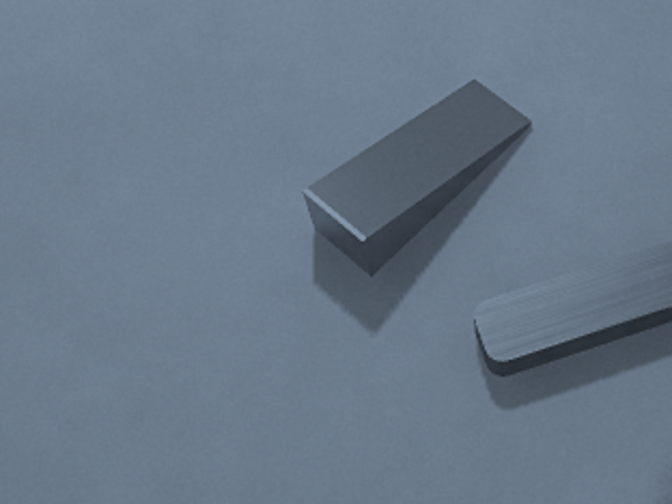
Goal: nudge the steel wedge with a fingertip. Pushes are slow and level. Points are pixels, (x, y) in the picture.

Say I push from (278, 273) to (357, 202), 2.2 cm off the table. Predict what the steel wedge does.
It slides along with almost no turn.
